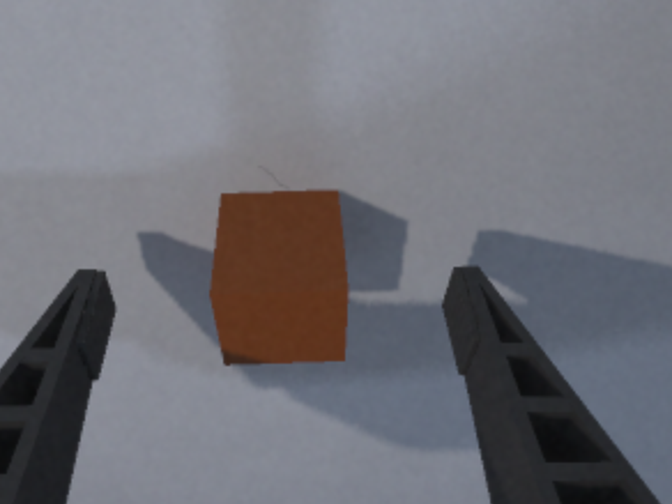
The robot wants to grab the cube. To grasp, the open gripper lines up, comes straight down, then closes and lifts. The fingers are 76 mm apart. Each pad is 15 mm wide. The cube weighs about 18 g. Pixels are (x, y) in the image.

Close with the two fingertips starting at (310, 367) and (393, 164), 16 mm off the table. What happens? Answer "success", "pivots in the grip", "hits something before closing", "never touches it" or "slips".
success
